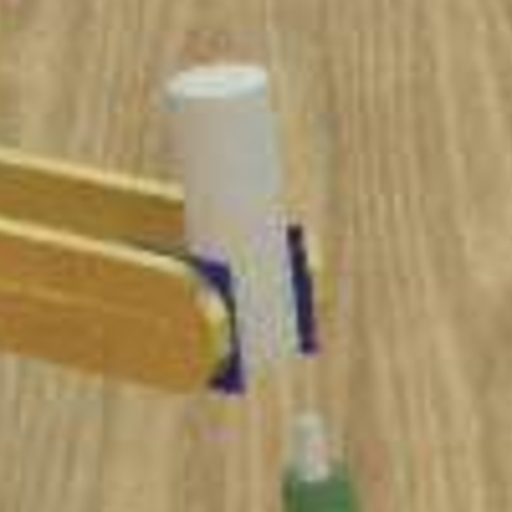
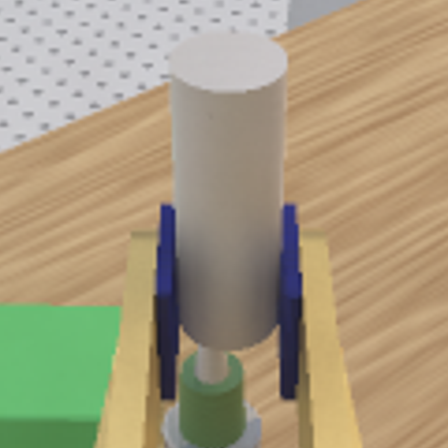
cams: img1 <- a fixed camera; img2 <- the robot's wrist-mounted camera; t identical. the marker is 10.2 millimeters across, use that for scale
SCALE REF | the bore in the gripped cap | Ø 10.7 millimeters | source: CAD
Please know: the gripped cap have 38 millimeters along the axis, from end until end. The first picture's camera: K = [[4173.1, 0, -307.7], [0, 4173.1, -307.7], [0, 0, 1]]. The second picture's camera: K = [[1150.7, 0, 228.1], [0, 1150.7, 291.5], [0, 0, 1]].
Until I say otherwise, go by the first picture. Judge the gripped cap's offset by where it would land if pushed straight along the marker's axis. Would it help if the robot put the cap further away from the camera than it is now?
No

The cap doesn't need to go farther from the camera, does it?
No, it doesn't.

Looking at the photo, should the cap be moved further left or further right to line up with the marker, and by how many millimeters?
Further right, 6.6 mm

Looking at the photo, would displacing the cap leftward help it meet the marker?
No

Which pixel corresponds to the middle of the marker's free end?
(309, 419)

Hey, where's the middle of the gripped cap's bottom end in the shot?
(250, 351)

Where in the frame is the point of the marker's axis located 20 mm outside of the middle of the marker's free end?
(292, 278)

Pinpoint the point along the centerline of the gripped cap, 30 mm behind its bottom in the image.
(225, 138)

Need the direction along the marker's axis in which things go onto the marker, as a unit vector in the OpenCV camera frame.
[0.14, 0.97, 0.22]

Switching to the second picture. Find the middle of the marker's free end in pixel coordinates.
(211, 333)

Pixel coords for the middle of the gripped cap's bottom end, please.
(228, 318)

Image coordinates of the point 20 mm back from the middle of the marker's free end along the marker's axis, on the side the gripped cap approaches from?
(210, 220)

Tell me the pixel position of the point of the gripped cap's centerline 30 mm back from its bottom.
(228, 123)

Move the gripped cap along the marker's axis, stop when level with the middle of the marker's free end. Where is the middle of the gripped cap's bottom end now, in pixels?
(228, 367)

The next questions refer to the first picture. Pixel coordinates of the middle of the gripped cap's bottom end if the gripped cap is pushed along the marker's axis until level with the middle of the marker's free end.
(258, 415)
